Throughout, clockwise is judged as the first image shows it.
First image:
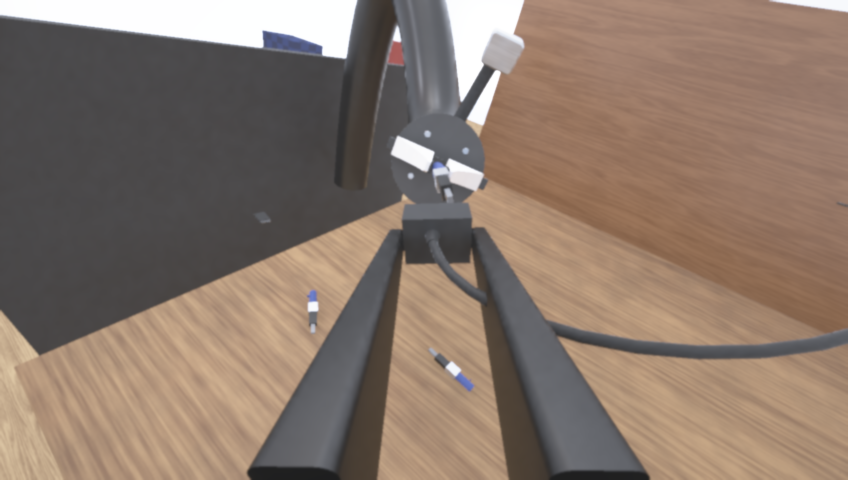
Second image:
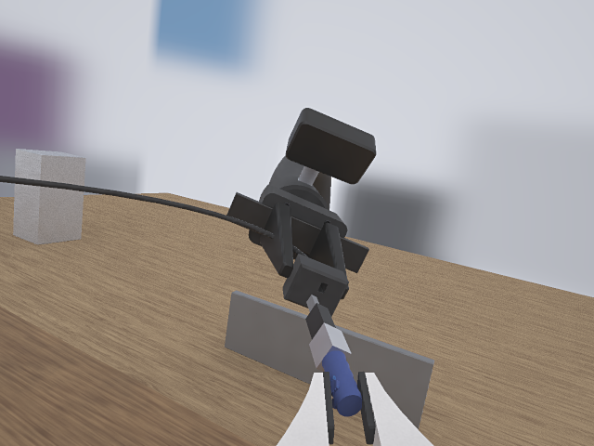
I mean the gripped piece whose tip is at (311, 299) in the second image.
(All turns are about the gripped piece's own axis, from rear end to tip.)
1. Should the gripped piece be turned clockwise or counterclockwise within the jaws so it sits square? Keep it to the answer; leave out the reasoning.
clockwise

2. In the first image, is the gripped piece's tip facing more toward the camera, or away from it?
toward

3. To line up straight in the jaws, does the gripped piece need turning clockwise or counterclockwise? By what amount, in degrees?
clockwise, 32°
